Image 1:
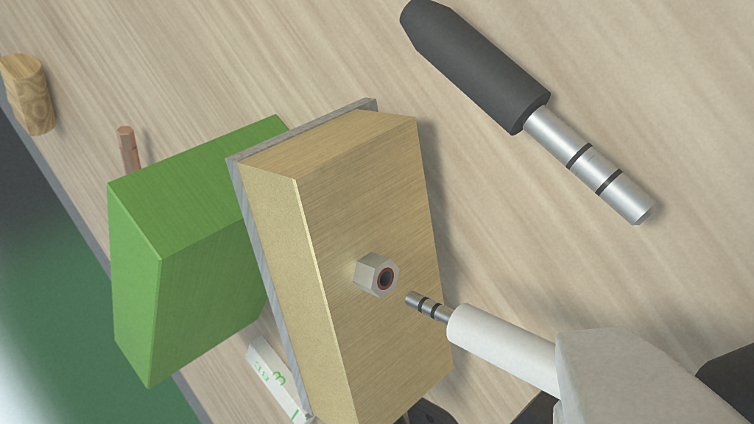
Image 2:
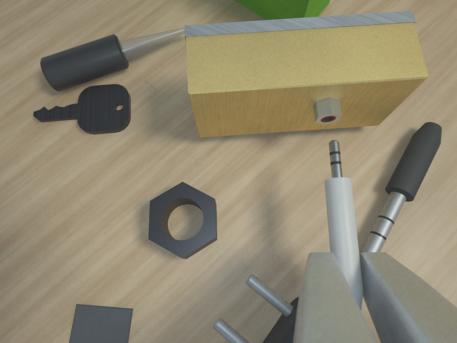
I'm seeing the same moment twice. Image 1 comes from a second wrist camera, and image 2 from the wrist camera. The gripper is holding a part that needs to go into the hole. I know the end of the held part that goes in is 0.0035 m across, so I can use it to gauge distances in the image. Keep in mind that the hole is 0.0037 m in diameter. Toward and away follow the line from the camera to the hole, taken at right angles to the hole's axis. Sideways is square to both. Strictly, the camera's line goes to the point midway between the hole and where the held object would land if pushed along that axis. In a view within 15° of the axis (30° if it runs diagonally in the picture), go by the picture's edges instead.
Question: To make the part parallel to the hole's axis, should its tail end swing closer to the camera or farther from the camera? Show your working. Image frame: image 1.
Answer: Tip at [408, 297]
30 mm back along its center line: [528, 356]
If it were straight, that would be at [528, 348]
The difference has a component of 3.8 px farther from the camera
At about 2.53 px/mm, that's 3.8 / 2.53 = 1.5 mm
Its tail end leans asin(1.5 / 30) = 3° that way, so its tip points closer to the camera
=> closer
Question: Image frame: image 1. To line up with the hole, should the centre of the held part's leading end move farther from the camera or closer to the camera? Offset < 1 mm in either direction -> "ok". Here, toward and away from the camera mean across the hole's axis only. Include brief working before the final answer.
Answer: Image 1: tip at [408, 297], hole at [385, 278]
Image 2: tip at [333, 141], hole at [328, 119]
Let g be the gap along the axis, d the offset away from image 1's camera, and s the offset downward in image 1
s ≈ 1.8 mm
In image 1 it looks 6.2 mm out along the axis: 0.75 g + 0.66 d - 0.01 s = 6.2
In image 2 it looks 0.5 mm across the axis (right is positive): -0.91 d - 0.41 s = 0.5
Solving: g = 9.5 mm, d = -1.4 mm
=> farther
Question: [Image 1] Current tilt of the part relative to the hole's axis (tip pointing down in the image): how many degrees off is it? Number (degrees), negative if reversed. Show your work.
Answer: Tip at [408, 297]
30 mm back along its center line: [528, 356]
If it were straight, that would be at [528, 348]
The difference has a component of 7.5 px down in the image
At about 5.51 px/mm, that's 7.5 / 5.51 = 1.4 mm
Its tail end leans asin(1.4 / 30) = 3° that way, so its tip points up in the image
=> -3
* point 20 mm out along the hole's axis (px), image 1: [453, 306]
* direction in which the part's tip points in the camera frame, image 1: [-0.70, -0.27, 0.66]
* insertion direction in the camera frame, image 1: [-0.69, -0.21, 0.69]
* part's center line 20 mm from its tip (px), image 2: [339, 198]
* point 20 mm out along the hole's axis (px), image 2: [337, 172]
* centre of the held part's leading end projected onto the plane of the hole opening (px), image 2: [329, 116]
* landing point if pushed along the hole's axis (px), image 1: [378, 284]
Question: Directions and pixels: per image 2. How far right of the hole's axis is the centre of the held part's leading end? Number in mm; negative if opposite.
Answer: 0.5
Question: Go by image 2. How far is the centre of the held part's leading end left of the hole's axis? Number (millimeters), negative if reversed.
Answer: -0.5
